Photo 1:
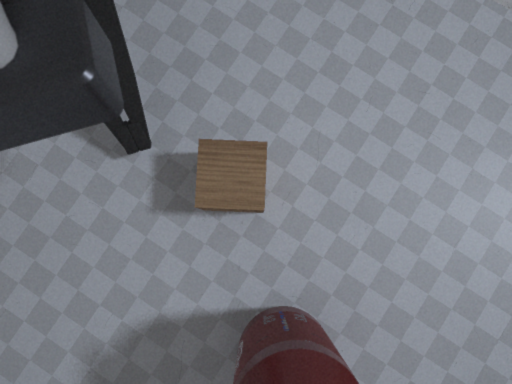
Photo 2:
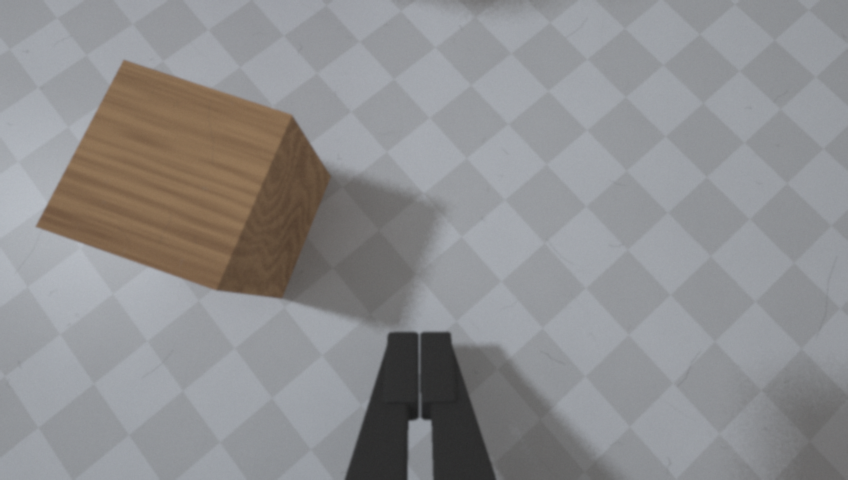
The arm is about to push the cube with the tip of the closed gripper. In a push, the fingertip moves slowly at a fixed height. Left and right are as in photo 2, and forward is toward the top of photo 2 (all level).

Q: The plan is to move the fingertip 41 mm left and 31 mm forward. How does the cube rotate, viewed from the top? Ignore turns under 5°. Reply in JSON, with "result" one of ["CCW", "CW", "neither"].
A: {"result": "neither"}

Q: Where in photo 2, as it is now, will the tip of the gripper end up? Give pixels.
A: [259, 219]
